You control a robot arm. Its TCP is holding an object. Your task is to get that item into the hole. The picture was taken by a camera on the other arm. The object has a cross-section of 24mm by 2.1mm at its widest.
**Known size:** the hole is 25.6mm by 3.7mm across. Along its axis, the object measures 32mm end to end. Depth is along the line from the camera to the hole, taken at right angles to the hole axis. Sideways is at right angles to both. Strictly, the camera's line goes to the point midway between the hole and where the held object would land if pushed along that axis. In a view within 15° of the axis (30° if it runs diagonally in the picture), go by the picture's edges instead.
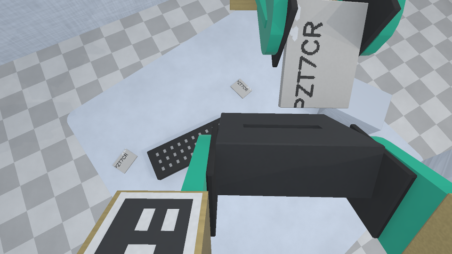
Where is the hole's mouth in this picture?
(281, 126)

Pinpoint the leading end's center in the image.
(313, 107)

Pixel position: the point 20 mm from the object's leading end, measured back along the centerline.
(322, 44)

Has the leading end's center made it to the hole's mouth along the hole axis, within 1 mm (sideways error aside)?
no

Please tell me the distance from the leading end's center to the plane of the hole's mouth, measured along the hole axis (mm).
5.7

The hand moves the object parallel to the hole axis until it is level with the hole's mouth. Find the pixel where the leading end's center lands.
(310, 123)

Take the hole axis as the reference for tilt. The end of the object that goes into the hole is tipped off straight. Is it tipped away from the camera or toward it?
toward

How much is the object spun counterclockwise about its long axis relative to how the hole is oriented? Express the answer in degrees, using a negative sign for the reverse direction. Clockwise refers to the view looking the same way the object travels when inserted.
7

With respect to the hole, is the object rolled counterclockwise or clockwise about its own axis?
counterclockwise

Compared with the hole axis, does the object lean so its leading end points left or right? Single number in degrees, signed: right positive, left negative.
0

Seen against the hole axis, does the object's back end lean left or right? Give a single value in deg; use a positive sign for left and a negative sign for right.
0

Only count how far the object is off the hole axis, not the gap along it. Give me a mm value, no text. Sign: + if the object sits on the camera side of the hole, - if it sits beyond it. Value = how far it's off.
-7.2

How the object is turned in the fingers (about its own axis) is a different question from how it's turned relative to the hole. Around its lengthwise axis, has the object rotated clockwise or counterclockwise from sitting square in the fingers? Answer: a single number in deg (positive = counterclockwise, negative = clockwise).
7

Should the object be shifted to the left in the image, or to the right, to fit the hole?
It should be shifted to the left.

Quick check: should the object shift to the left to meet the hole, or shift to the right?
It should shift to the left.

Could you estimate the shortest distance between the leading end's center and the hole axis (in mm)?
11.7
